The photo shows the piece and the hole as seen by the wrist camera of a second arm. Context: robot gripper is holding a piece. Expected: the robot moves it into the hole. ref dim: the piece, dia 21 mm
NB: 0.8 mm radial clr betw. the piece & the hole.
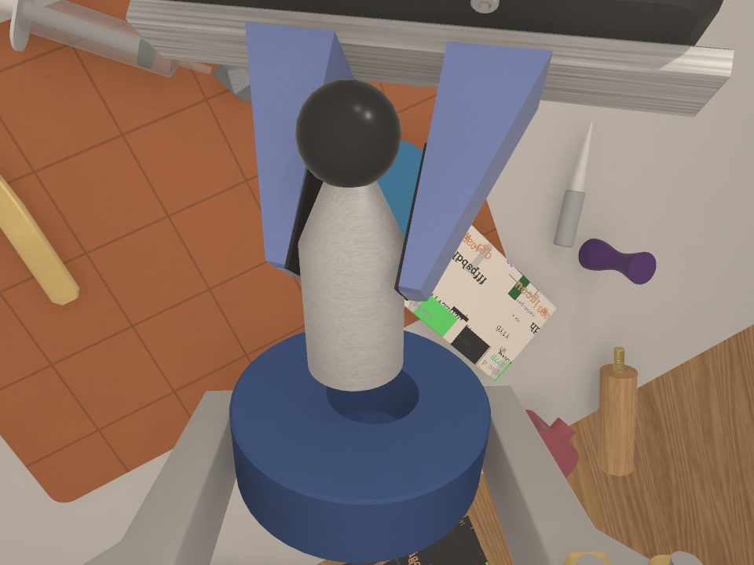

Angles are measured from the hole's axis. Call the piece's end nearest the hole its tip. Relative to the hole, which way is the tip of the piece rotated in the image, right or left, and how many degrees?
Right, 3 degrees
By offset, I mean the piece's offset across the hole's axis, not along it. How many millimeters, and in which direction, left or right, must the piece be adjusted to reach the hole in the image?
4.3 mm, right
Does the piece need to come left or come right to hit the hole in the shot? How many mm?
Right, 4.3 mm
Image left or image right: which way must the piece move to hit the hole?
Image right
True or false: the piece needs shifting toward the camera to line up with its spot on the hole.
False
